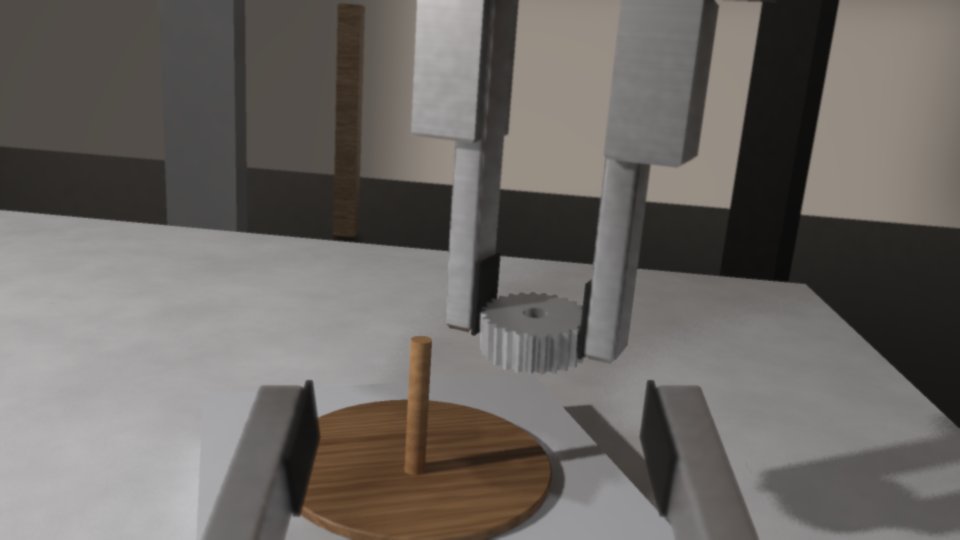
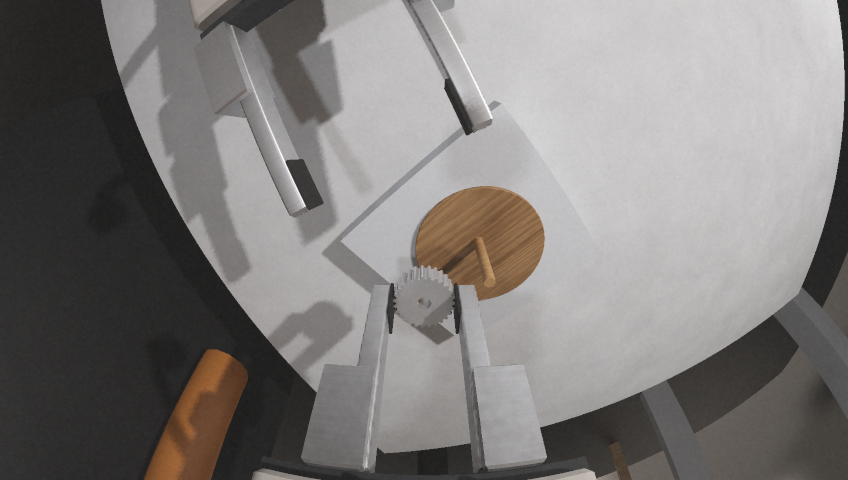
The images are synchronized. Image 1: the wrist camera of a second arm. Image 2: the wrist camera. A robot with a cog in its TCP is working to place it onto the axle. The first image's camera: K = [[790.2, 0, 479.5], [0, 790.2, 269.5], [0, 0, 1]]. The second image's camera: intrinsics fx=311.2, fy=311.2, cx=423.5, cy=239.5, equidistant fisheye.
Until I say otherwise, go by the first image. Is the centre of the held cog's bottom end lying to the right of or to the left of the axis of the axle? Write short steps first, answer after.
Leading end at [533, 348], axle at [421, 339]
Gap along the axis ≈ 4.3 mm
Pushed straight on, it lands at [532, 362]
Its miss has a component of 111.9 px to the right
Scale that way ≈ 3.32 px/mm
Offset = 111.9 / 3.32 = 33.7 mm
Answer: right
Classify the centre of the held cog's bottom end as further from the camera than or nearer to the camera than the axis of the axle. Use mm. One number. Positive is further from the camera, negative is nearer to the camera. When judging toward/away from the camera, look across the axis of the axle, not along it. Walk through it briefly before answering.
The first image: leading end at [533, 348], axle at [421, 339]
The second image: leading end at [424, 291], axle at [489, 282]
Let g be the gap along the axis, d the offset away from the first image's camera, and s the offset to the right in the first image
s ≈ 33.7 mm
In the first image it looks -1.2 mm out along the axis: 0.93 g + 0.35 d - 0.03 s = -1.2
In the second image it looks -5.0 mm out along the axis: 0.64 g + 0.77 d + 0.05 s = -5.0
Solving: g = 4.5 mm, d = -12.4 mm
Answer: -12.4
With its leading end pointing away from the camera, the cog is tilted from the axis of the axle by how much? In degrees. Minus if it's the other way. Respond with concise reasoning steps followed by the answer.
If it were straight, the cog would be seen about 69° from end-on
It's seen about 63° from end-on
Its rear end leans 69 - 63 = 6° nearer to the camera, so its leading end points further from the camera
Answer: 6
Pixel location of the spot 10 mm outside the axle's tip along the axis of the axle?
[423, 308]
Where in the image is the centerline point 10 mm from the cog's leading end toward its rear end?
[534, 317]
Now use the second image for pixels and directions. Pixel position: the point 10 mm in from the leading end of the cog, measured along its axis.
[424, 301]
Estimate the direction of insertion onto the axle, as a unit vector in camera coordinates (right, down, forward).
[0.00, -0.50, 0.87]
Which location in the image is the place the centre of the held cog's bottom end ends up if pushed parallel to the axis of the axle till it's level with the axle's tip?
[424, 285]
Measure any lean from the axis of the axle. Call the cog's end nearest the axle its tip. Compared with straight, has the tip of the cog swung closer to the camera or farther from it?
farther
